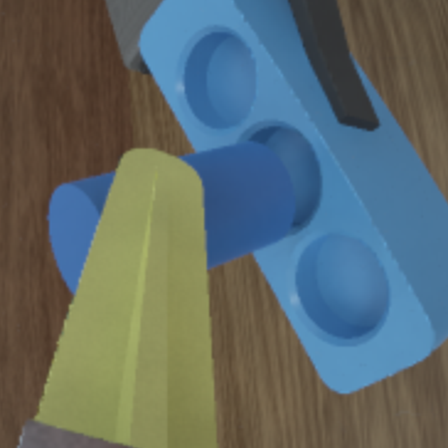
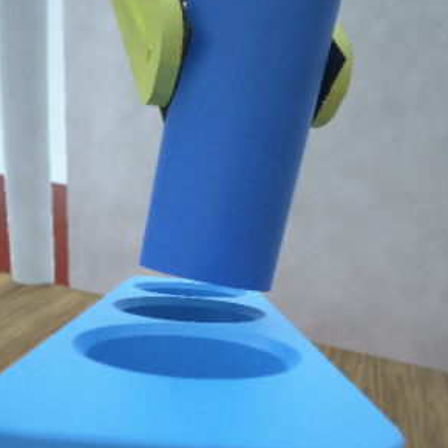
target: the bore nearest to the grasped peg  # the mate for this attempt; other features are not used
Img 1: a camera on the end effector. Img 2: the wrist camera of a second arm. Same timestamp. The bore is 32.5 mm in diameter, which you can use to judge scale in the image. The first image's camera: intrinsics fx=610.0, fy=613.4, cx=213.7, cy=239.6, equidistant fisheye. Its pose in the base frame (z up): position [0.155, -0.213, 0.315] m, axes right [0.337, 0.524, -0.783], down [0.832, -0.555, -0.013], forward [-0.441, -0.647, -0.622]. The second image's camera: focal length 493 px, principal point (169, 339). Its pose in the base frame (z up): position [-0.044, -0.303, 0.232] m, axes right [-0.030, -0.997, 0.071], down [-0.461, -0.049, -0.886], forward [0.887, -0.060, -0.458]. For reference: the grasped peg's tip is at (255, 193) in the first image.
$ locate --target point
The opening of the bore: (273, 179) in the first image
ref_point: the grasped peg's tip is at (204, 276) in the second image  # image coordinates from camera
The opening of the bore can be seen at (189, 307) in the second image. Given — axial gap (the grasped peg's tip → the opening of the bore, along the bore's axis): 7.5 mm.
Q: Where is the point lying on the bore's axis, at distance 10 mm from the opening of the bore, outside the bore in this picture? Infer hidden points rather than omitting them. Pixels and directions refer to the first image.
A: (252, 183)
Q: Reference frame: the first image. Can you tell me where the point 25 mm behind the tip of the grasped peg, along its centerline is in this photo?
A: (191, 213)
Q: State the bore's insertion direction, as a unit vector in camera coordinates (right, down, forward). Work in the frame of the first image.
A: [0.67, -0.20, 0.71]
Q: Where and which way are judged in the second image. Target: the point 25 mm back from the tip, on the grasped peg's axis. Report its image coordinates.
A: (227, 168)
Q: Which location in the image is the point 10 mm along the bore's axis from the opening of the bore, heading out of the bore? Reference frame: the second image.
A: (192, 265)
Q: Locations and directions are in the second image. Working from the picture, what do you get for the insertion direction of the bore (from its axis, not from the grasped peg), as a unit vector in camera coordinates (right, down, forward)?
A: [-0.06, 0.97, 0.22]
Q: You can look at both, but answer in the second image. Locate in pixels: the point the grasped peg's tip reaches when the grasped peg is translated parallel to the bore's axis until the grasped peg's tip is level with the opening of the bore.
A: (201, 307)
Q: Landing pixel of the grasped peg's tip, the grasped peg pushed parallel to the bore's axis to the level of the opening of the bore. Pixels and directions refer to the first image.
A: (270, 190)
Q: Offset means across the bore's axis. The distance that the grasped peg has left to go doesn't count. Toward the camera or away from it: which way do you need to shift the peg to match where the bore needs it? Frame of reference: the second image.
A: Toward
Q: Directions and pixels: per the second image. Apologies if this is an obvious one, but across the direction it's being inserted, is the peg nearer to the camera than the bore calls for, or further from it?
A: further
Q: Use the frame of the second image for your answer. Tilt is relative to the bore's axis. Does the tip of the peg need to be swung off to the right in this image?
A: Yes.
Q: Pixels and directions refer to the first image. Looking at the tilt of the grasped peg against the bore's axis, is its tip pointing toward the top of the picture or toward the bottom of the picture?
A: Up
